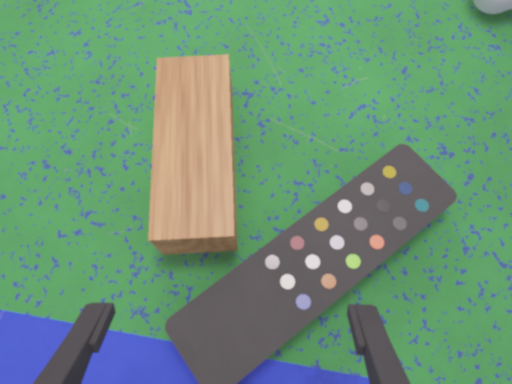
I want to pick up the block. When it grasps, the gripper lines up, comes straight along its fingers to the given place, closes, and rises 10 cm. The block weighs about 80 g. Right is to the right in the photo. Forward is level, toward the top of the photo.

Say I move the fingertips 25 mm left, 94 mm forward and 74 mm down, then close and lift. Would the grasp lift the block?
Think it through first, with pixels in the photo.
Open fingertips: [136, 151] and [265, 151]
Their height above the table: 7 mm
Way in: clear.
The fingers overlap it by 39 mm from their tips.
Width at the pads: 40 mm
Once gripped, the pads press on it head-on.
Weight: about 80 g
Center of mass: [196, 152]
The pads can hold that.
Answer: Yes

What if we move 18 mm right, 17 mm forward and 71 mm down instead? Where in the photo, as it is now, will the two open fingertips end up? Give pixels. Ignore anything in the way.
[203, 286] and [353, 287]

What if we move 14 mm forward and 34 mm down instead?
[146, 280] and [328, 281]

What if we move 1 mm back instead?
[114, 311] and [347, 313]

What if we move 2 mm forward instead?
[116, 300] and [346, 301]
